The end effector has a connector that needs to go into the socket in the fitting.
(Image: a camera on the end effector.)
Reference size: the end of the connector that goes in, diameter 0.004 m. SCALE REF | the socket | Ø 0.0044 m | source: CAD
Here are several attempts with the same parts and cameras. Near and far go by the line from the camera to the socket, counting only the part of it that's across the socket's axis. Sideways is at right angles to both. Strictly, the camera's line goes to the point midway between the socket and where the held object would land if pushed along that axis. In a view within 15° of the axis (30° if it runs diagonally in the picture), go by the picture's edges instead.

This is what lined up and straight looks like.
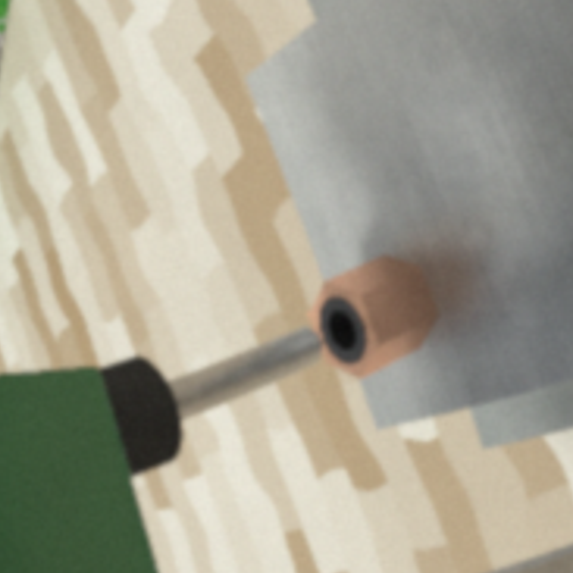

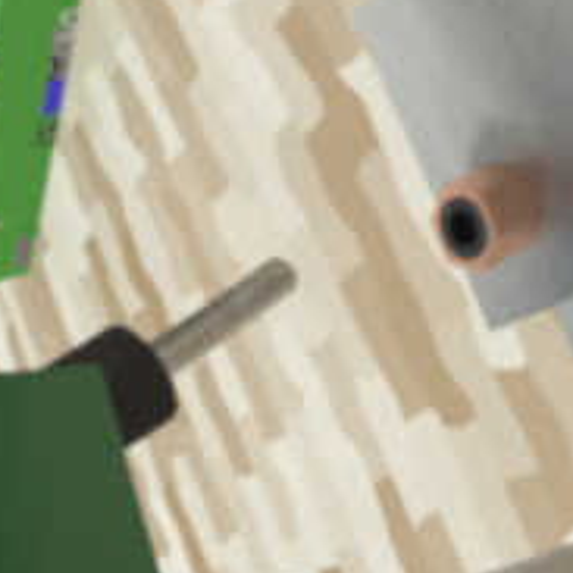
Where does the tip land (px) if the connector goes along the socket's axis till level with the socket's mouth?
(455, 196)

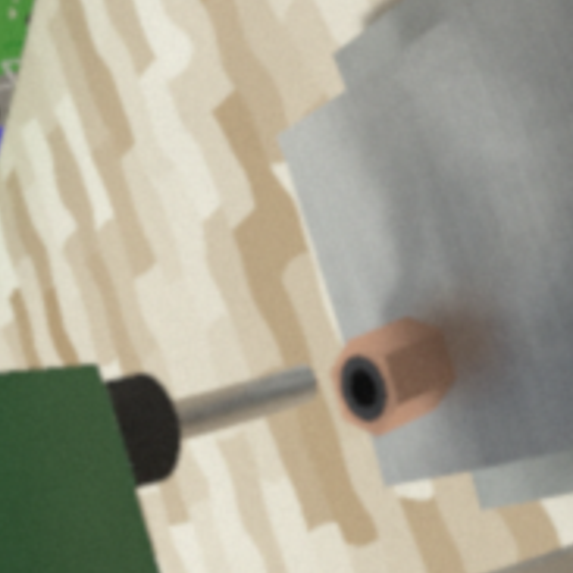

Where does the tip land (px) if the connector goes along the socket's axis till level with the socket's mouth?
(358, 362)

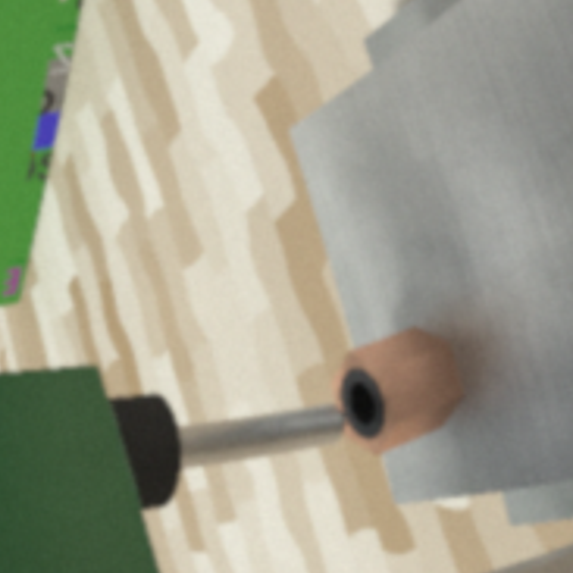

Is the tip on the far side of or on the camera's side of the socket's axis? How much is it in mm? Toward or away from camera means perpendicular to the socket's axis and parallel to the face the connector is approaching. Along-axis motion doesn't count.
1.3 mm to the far side

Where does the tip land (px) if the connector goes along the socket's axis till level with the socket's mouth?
(358, 414)
